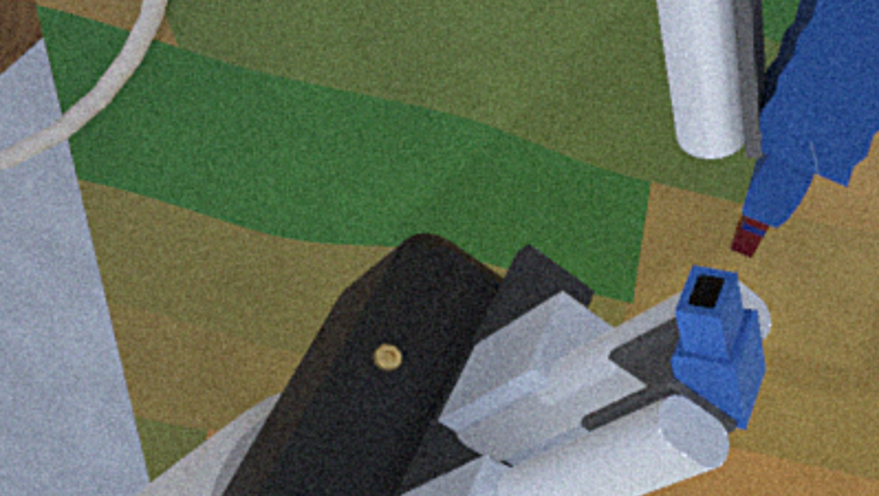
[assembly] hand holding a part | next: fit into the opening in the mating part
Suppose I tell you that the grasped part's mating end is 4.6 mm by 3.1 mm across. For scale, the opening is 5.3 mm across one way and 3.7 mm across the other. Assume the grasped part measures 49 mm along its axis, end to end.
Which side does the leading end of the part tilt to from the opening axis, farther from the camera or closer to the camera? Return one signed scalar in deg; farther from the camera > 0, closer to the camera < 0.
10
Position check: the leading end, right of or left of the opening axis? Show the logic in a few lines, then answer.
Leading end at (744, 241), opening at (706, 291)
Gap along the axis ≈ 3.1 mm
Pushed straight in, it lands at (746, 257)
Its miss has a component of 45.2 px right
Scale that way ≈ 7.69 px/mm
Offset = 45.2 / 7.69 = 5.9 mm
Answer: right
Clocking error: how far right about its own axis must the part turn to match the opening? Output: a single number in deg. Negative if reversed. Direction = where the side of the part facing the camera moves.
-4
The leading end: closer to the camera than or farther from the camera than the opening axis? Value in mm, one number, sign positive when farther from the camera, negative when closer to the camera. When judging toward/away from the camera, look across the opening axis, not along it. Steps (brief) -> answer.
Leading end at (744, 241), opening at (706, 291)
Gap along the axis ≈ 3.1 mm
Pushed straight in, it lands at (746, 257)
Its miss has a component of 27.6 px farther from the camera
Scale that way ≈ 5.88 px/mm
Offset = 27.6 / 5.88 = 4.7 mm
Answer: 4.7
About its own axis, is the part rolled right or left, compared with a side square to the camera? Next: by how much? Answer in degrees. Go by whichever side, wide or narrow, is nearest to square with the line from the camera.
right, 11°
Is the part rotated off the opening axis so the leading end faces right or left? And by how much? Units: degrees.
left, 22°
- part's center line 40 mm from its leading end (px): (863, 22)
